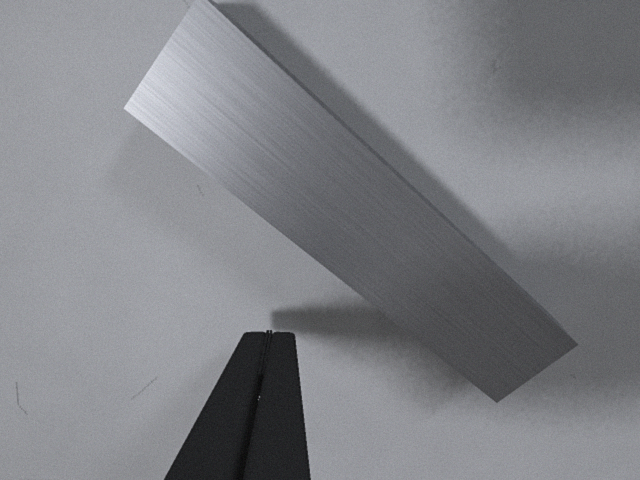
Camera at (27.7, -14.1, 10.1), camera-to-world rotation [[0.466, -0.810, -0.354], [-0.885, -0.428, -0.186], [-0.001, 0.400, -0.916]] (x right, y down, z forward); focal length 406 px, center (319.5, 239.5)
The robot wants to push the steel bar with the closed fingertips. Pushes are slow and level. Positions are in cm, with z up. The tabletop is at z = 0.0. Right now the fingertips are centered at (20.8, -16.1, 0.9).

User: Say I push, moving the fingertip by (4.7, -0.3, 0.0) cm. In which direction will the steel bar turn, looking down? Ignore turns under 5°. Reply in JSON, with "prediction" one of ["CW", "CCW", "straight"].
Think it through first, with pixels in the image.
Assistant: The push goes from (269, 339) to (367, 200).
In the image, it goes mostly up.
The center of mass is at (375, 230). Projected to the push's height, it's at (377, 234).
The push's line passes left of the center of mass.
Pushing up, left of the center of mass, turns it clockwise.
Answer: {"prediction": "CW"}
